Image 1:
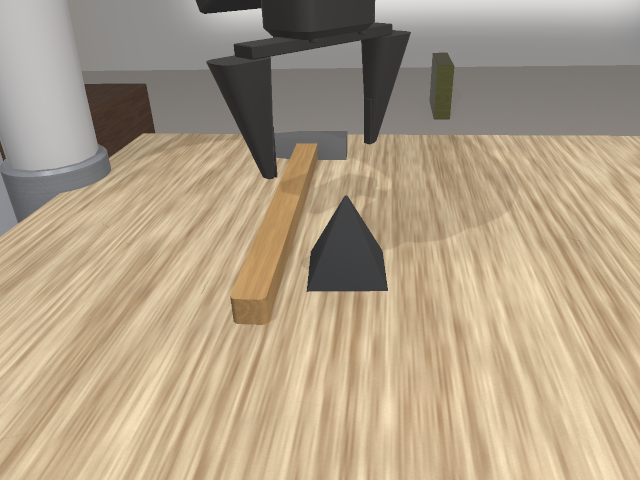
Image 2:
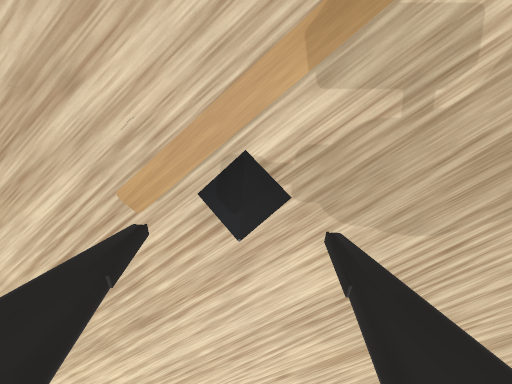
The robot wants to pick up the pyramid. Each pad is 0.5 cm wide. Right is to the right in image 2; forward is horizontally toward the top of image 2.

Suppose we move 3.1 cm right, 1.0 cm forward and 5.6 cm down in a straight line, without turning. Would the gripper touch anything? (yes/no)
no
